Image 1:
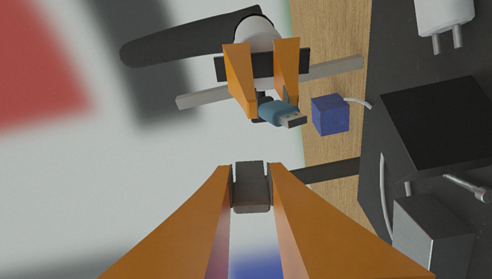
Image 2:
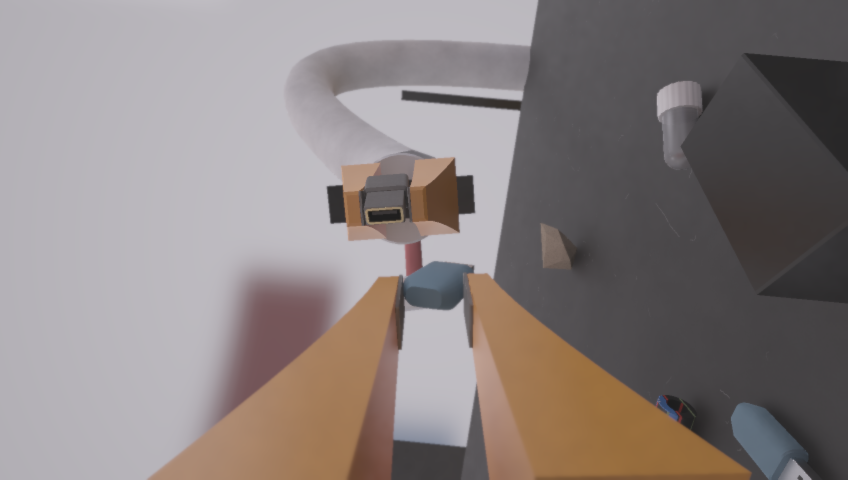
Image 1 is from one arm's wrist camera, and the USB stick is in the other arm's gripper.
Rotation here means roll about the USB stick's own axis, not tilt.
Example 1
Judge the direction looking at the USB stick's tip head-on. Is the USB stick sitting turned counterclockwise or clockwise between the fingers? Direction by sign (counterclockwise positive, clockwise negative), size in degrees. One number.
4
